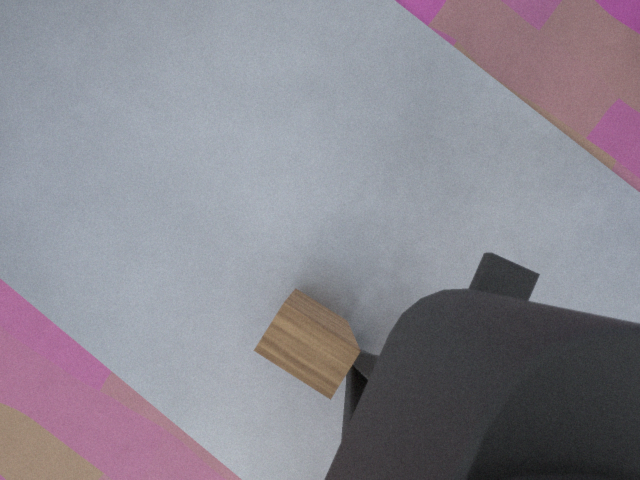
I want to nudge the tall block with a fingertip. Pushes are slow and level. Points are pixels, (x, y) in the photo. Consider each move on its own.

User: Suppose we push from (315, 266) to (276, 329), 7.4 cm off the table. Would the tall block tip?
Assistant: Yes.

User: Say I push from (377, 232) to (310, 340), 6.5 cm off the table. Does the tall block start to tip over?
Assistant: Yes
